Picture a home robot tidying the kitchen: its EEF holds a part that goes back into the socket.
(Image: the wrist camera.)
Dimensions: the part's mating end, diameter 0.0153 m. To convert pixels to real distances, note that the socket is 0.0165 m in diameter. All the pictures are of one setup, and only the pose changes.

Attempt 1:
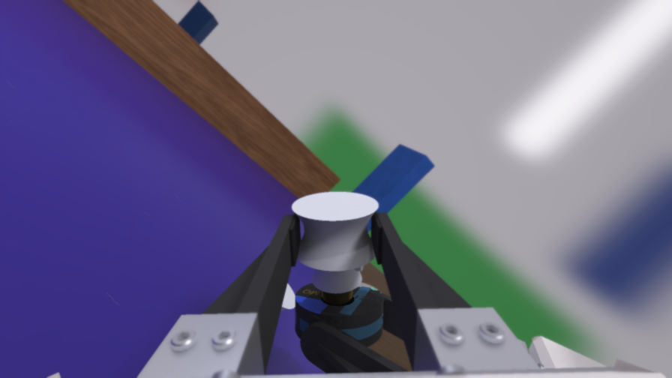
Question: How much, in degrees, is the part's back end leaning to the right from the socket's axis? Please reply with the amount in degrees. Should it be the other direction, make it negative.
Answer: -2.0
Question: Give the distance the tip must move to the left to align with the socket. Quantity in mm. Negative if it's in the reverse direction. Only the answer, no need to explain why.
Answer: -0.3
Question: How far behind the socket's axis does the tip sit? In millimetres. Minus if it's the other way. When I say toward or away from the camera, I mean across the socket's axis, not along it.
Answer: 0.0
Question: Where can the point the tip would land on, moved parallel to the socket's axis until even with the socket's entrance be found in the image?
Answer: [337, 298]

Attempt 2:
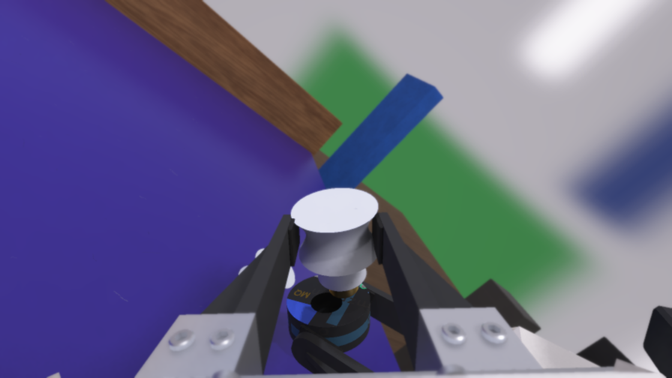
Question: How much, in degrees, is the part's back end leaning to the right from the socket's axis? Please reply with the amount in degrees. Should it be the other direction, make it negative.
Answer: -4.8
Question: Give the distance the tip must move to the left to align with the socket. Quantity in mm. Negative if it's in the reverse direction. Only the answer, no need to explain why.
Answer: 9.0
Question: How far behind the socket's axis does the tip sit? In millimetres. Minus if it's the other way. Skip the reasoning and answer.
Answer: 0.1
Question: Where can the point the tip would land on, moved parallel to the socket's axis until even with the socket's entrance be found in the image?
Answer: [343, 301]

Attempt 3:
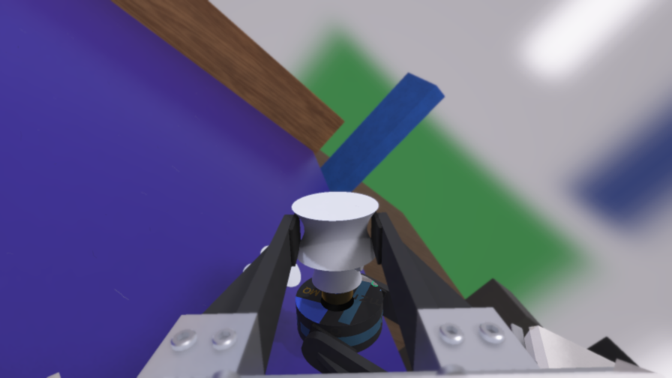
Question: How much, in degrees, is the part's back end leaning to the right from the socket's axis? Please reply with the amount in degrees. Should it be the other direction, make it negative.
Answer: 0.0
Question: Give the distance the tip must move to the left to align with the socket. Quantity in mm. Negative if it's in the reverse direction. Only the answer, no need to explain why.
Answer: 0.0
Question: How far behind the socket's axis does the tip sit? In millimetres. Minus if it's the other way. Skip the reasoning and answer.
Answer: -0.2
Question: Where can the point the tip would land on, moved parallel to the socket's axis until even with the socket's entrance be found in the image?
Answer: [337, 300]

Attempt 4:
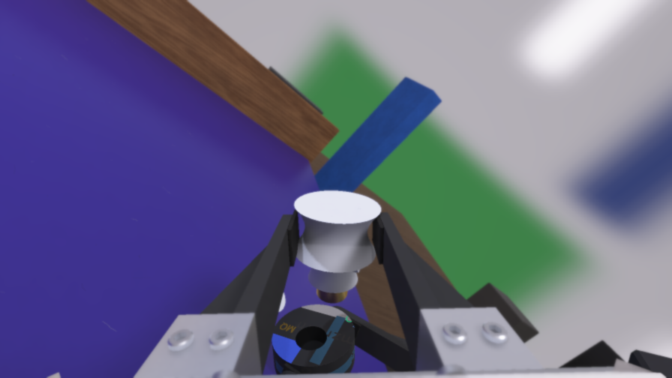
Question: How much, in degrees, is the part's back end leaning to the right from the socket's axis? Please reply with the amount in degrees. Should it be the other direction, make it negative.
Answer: 4.4
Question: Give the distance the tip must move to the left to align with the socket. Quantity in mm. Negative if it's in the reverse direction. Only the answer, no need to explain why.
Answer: 11.4
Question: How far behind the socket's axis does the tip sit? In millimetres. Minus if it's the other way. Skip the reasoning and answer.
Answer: -1.2
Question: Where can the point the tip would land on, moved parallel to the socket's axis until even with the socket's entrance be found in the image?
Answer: [333, 337]

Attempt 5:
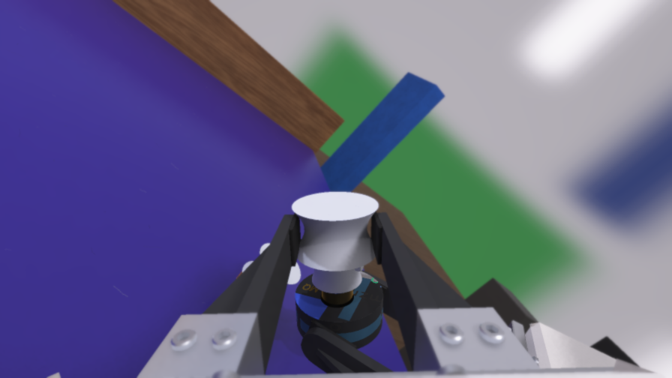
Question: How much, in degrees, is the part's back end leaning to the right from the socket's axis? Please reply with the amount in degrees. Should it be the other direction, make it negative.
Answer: 0.0
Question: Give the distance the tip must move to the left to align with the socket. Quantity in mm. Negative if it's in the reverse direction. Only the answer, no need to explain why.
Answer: 0.0
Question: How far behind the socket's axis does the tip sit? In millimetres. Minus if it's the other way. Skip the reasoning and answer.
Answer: 0.0
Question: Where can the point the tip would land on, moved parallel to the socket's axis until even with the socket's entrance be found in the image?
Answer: [337, 296]

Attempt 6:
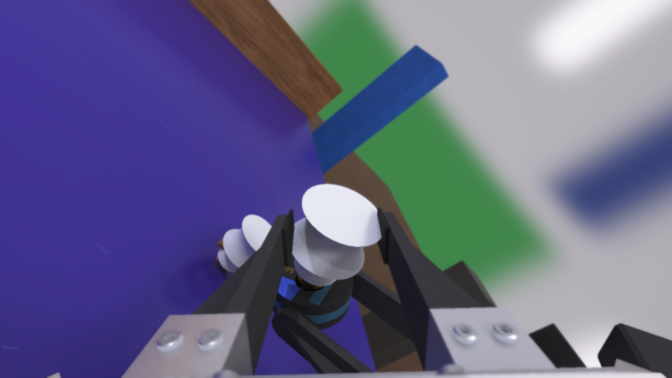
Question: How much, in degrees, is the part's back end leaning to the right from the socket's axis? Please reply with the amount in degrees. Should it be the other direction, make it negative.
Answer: 14.0
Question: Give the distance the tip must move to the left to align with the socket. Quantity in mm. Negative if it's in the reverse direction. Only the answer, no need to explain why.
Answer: 0.2
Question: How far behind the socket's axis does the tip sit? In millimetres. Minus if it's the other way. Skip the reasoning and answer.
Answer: 0.1
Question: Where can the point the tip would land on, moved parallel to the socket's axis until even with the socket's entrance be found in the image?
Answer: [310, 280]

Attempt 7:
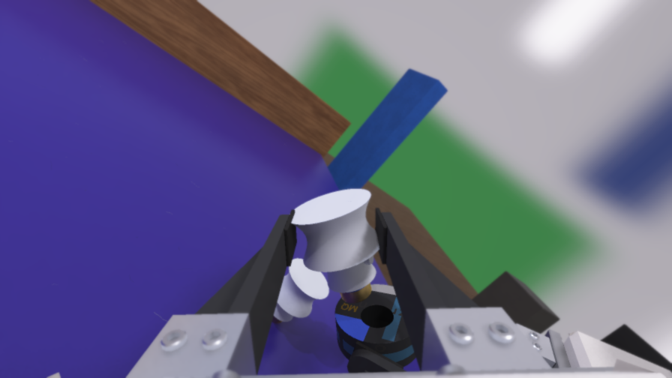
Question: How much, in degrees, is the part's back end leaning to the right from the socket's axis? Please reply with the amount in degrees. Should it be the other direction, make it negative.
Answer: -12.1
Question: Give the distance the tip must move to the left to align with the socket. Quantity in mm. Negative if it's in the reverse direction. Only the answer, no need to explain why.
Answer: -9.4
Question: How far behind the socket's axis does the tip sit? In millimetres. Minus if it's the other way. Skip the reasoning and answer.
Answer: -0.9
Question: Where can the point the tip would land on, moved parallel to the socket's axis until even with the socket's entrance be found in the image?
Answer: [358, 317]

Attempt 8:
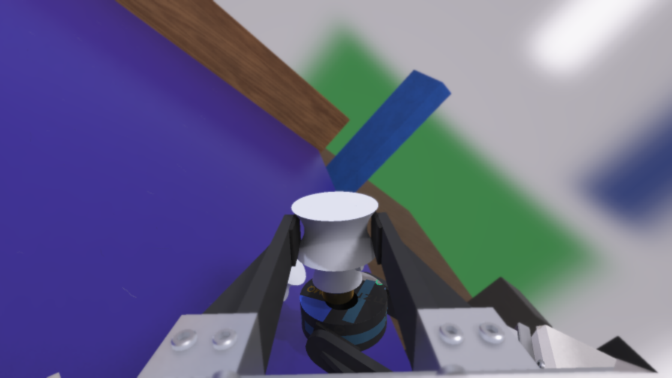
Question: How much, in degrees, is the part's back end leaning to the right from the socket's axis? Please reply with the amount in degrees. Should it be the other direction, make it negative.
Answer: 0.0
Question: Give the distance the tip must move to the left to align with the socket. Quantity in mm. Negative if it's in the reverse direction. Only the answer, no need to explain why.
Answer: -1.7
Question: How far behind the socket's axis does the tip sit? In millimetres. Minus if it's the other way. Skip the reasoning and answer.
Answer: 0.0
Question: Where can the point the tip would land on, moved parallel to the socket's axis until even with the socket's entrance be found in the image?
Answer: [338, 299]
